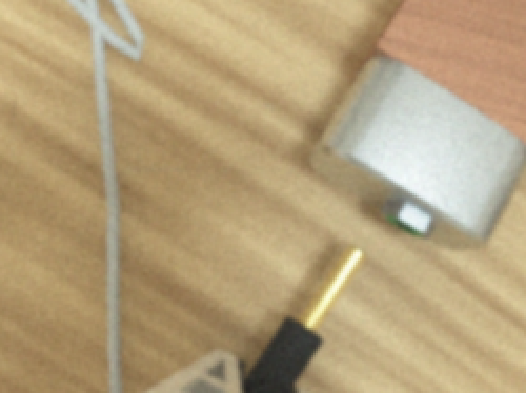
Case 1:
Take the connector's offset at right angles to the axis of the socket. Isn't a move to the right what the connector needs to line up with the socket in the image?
Yes
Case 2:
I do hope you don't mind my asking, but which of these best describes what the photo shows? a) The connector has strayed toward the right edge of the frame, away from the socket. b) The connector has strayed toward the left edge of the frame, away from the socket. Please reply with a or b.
b
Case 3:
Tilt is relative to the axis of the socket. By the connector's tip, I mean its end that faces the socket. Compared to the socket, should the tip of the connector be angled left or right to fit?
Left.
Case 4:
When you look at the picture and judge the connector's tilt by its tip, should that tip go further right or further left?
The tip should go further left.
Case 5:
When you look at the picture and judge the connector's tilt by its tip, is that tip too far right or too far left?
The tip is too far right.
